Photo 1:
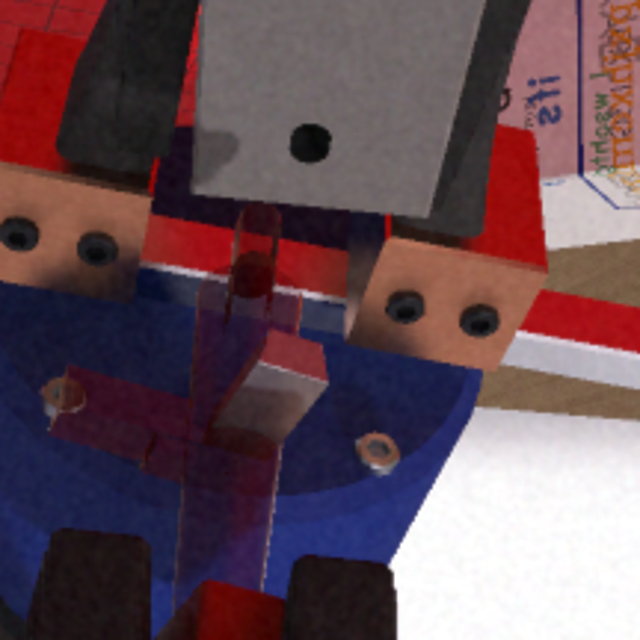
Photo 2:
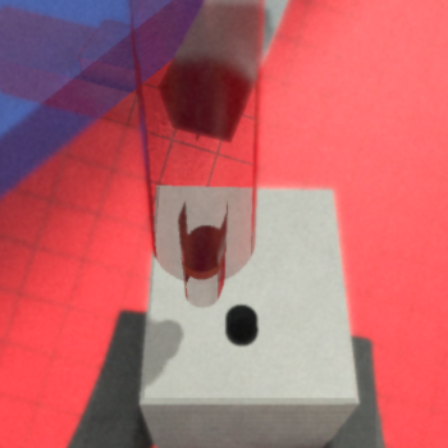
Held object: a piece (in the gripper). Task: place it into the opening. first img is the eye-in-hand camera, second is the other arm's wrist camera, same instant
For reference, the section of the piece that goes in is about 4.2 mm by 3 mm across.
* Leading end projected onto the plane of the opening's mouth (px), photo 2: (205, 326)
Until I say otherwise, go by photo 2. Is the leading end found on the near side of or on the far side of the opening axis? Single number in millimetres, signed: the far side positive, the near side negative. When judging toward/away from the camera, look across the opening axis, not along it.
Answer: -0.3
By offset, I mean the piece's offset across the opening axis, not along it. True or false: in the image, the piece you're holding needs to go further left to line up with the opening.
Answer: False
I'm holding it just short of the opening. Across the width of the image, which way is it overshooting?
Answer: To the left.
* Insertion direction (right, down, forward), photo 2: [-0.05, 0.51, 0.86]
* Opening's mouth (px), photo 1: (310, 143)
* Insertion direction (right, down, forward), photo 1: [0.08, -0.82, 0.57]
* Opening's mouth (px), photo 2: (241, 324)
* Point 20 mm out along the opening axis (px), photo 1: (295, 344)
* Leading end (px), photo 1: (258, 219)
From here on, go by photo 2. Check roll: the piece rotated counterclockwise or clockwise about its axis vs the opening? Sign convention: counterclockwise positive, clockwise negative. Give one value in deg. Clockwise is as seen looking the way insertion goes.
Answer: -18
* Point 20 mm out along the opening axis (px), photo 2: (256, 205)
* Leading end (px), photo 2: (205, 286)
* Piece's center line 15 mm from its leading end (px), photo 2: (201, 173)
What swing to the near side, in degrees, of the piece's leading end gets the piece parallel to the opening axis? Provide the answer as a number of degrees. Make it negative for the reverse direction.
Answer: 0
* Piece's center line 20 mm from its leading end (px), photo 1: (234, 439)
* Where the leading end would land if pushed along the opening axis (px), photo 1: (266, 140)
